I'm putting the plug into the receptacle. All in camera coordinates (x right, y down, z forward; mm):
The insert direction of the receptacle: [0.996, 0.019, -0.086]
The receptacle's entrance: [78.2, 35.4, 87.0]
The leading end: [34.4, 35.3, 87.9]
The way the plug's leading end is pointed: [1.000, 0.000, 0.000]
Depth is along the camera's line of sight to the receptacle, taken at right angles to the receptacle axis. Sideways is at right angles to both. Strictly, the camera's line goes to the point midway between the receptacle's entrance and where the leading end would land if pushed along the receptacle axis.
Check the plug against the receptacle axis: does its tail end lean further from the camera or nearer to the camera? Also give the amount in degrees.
4° nearer

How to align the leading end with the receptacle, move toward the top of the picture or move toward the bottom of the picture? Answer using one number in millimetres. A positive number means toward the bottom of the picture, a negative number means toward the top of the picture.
-1.7

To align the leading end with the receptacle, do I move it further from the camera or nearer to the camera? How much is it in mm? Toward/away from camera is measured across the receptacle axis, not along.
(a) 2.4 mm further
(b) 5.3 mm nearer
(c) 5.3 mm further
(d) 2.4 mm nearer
a

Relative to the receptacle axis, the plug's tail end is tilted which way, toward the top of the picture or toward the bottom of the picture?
down
